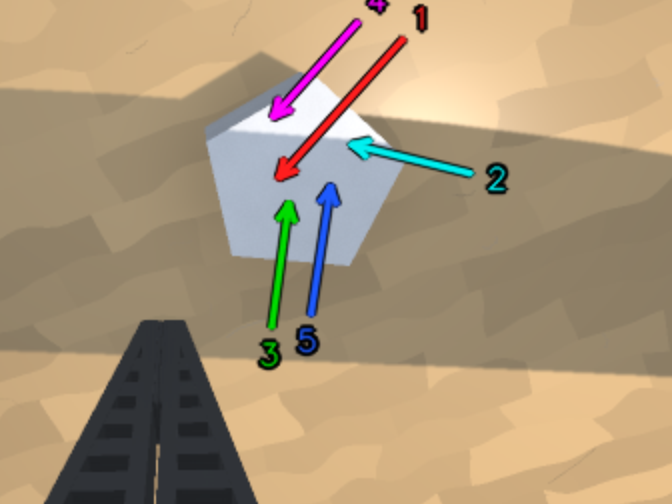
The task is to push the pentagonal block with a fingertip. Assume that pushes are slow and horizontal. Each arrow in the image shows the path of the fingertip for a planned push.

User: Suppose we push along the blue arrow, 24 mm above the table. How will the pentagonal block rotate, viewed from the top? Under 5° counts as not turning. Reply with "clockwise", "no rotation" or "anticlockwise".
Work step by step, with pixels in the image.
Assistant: The push goes from (311, 313) to (330, 186).
In the image, it goes mostly up.
The center of mass is at (294, 171). Projected to the push's height, it's at (297, 176).
The push's line passes right of the center of mass.
Pushing up, right of the center of mass, turns it counterclockwise.
Answer: anticlockwise
